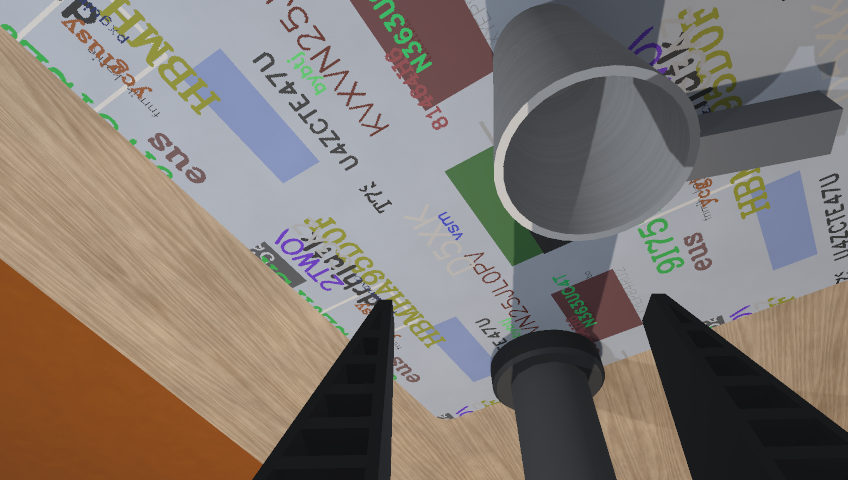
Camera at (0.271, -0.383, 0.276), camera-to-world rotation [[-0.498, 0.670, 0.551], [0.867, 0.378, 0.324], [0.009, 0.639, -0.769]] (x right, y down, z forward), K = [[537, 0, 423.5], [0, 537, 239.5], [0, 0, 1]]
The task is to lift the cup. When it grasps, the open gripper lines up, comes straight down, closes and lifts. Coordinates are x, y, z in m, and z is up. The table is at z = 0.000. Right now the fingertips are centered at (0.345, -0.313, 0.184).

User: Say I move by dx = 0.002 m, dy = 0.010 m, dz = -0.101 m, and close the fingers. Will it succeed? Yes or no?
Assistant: Yes

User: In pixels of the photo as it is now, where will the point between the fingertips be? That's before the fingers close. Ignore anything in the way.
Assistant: (499, 136)

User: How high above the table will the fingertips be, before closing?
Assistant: 0.084 m
